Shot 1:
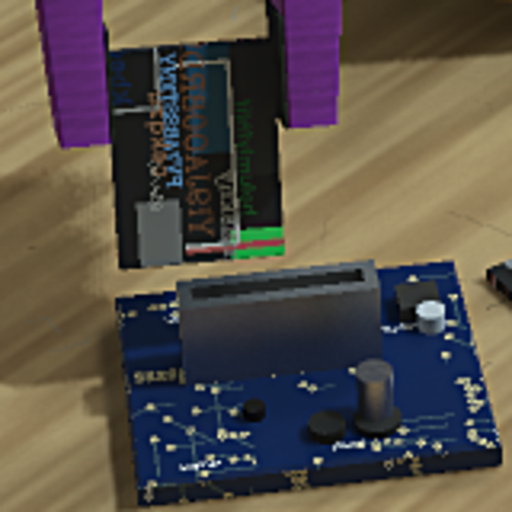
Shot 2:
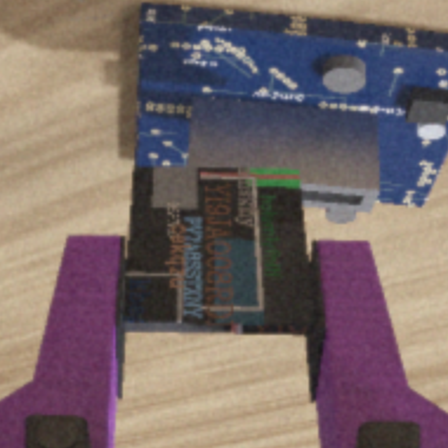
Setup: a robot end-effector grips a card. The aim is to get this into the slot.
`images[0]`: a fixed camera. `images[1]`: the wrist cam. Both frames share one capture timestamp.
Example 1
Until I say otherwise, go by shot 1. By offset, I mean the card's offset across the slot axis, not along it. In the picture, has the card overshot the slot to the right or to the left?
It has overshot to the left.
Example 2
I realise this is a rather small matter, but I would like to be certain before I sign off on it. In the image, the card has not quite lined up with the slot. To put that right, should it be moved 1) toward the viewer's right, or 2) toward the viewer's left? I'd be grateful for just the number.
1
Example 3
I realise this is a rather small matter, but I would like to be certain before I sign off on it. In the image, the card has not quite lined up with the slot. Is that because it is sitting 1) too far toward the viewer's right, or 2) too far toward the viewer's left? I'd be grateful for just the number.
2
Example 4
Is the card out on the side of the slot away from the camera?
Yes
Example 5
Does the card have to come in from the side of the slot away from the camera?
Yes
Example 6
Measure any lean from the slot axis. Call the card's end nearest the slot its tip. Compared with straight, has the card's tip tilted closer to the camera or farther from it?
Closer to the camera.
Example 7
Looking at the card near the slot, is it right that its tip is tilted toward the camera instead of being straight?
Yes
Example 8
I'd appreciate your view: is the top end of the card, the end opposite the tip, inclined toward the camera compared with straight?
No
